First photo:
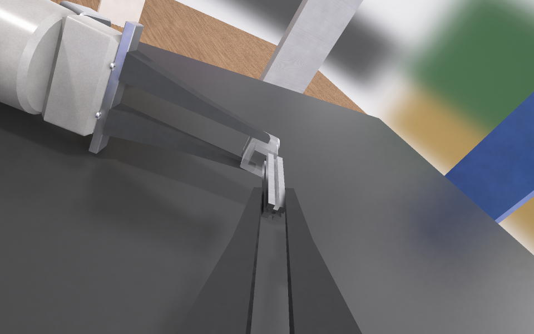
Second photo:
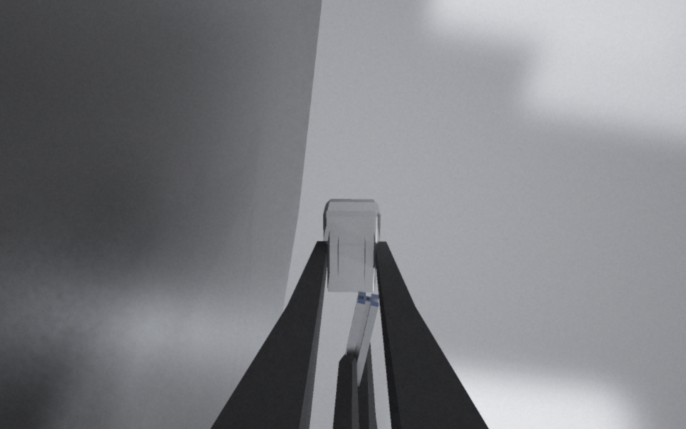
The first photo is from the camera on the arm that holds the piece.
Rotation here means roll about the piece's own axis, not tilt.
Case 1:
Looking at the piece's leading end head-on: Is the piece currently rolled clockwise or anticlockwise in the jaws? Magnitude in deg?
anticlockwise, 22°
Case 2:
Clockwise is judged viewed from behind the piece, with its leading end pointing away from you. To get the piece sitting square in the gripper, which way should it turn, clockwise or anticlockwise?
anticlockwise
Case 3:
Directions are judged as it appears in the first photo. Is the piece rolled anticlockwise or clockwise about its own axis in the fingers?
clockwise
